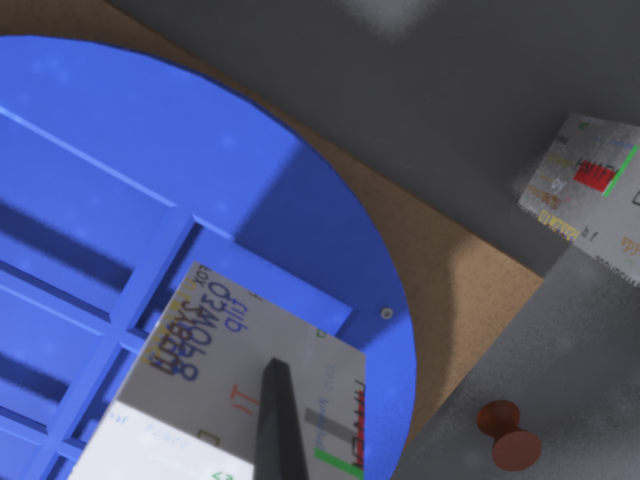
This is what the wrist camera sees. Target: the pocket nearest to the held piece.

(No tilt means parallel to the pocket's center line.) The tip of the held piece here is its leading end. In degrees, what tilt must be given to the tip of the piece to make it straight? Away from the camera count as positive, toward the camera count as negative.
+11°
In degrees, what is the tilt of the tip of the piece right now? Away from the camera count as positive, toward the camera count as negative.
-11°
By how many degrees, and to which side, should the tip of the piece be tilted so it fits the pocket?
5° to the left
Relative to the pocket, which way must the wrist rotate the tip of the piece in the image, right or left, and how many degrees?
Left, 5 degrees
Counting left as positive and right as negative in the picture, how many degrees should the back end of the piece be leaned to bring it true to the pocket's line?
-5°
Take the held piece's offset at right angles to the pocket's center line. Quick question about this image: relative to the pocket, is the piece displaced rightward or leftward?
It's displaced rightward.
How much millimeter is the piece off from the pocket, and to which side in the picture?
3.6 mm to the right
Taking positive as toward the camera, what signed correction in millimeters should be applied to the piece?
+1.6 mm
